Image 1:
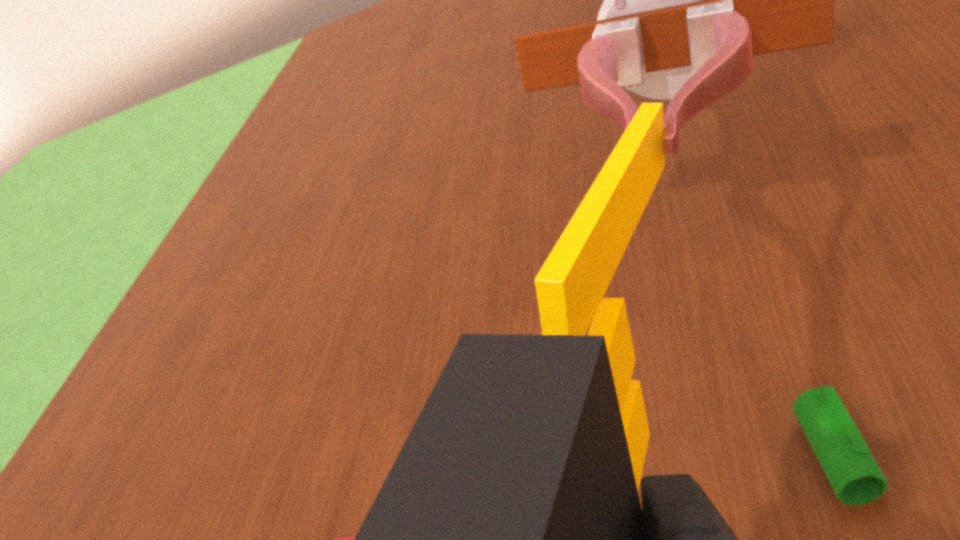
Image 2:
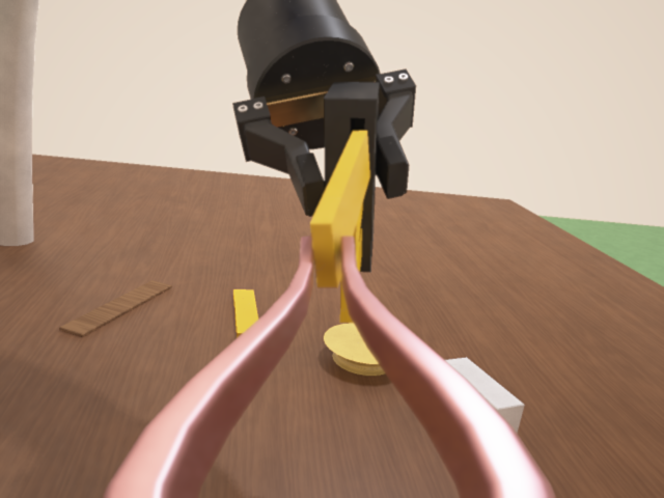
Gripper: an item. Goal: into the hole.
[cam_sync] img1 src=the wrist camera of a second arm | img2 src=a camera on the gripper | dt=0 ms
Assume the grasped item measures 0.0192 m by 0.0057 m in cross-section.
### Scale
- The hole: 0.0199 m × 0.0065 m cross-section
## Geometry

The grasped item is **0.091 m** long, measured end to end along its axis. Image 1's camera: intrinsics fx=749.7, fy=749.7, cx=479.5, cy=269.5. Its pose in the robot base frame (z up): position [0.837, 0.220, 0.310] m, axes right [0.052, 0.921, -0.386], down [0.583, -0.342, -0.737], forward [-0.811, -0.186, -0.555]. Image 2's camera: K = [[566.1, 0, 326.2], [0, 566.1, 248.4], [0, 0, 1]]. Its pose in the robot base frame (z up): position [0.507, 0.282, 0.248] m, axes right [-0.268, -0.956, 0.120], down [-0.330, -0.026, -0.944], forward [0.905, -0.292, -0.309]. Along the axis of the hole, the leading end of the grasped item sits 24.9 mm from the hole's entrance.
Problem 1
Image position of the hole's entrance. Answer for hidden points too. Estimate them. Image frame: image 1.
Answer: [535, 415]
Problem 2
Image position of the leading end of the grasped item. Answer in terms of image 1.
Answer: [554, 321]
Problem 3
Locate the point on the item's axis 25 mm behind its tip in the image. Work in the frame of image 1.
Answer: [589, 255]
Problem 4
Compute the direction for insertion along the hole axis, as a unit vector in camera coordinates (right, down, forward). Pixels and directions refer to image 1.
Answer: [-0.32, 0.58, -0.75]
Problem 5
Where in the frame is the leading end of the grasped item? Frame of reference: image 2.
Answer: [361, 154]
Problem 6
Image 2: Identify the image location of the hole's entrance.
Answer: [357, 140]
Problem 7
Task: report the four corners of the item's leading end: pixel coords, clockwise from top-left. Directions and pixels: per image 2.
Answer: [352, 131], [367, 130], [370, 176], [356, 176]
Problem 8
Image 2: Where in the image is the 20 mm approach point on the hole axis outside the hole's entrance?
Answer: [354, 151]
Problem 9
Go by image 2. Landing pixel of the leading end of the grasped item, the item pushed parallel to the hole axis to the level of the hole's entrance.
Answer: [364, 139]
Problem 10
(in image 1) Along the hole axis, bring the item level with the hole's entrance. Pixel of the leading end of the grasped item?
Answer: [518, 413]
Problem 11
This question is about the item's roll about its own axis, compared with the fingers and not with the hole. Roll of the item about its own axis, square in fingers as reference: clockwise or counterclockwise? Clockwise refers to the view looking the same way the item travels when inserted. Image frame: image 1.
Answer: Counterclockwise
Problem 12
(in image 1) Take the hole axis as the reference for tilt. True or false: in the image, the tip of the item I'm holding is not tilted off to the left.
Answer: False
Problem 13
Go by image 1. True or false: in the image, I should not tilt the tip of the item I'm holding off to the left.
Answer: True
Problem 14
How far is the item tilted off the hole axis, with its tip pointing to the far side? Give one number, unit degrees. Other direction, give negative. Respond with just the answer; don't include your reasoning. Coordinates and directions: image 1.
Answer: -1
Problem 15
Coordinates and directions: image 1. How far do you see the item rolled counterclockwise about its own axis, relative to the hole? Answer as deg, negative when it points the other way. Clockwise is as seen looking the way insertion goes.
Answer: 5
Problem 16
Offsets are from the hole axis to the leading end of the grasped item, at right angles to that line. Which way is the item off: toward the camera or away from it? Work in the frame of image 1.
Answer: Away from the camera, 1.1 mm.
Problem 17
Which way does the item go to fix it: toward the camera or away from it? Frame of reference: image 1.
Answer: Toward the camera, 1.1 mm.
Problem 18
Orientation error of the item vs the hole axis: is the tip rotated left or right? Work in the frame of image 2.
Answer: Right
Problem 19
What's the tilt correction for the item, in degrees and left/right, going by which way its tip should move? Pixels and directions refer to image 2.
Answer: 4° left
